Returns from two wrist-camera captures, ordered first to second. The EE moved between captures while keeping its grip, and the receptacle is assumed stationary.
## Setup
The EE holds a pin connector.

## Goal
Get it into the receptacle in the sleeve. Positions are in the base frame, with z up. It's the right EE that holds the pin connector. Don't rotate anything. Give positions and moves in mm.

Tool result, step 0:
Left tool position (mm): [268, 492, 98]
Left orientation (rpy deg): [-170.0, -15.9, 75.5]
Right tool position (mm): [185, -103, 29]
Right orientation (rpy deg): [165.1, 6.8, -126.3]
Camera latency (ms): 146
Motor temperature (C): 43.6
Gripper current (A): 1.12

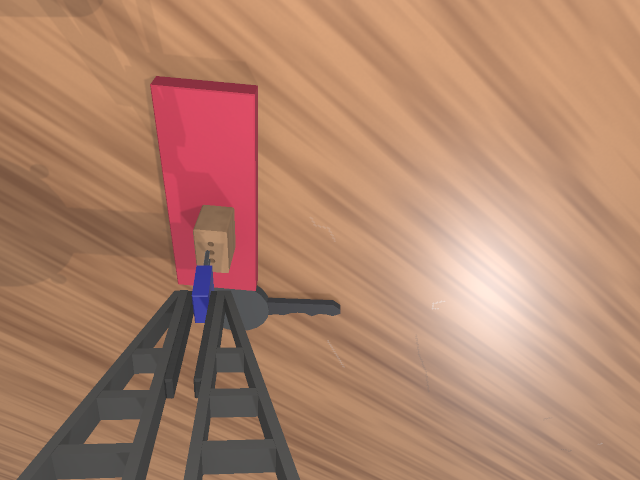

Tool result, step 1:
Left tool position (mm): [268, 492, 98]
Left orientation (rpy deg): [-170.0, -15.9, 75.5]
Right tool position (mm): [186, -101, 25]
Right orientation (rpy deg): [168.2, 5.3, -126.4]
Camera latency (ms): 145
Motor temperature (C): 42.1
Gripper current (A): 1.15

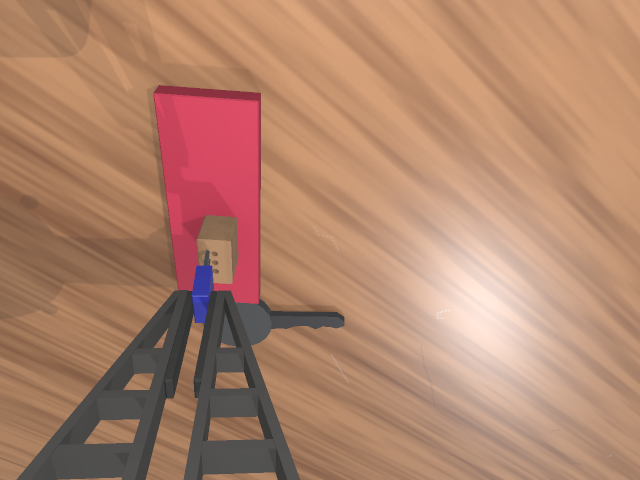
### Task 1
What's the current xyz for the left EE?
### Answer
[268, 492, 98]

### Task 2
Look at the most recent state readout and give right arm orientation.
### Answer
[168.2, 5.3, -126.4]
